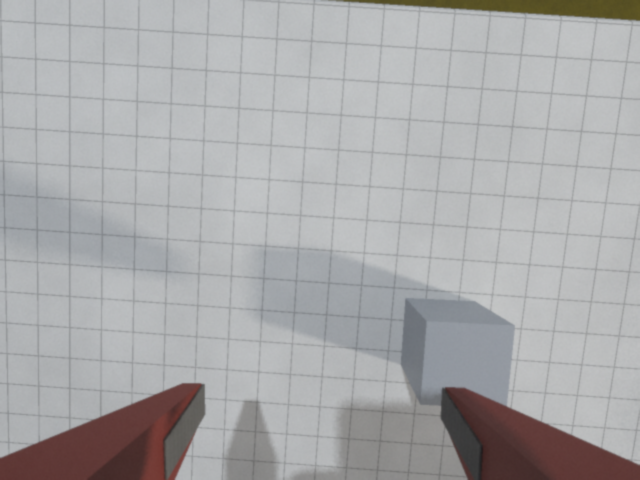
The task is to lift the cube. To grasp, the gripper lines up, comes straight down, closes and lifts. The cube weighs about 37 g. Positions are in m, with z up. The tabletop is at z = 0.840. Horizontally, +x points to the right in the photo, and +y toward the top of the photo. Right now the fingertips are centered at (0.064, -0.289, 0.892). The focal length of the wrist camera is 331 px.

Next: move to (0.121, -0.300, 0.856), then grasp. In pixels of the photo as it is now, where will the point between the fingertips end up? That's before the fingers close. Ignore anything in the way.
(447, 380)

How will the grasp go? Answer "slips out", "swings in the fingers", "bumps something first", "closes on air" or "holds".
holds

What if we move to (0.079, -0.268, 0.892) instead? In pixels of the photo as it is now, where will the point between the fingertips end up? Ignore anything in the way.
(363, 343)

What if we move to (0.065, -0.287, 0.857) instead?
(323, 352)
